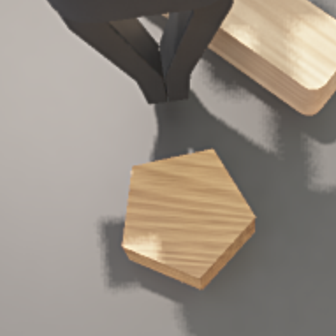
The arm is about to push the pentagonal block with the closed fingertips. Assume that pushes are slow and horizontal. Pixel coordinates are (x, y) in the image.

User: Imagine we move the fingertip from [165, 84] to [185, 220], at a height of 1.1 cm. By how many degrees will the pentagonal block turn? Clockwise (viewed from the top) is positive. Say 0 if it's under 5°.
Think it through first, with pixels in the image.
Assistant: In the image, it goes mostly down.
The center of mass is at [186, 218].
The push's line passes through the center of mass.
Pushing down, through the center of mass, slides it with almost no turn.
Answer: 0
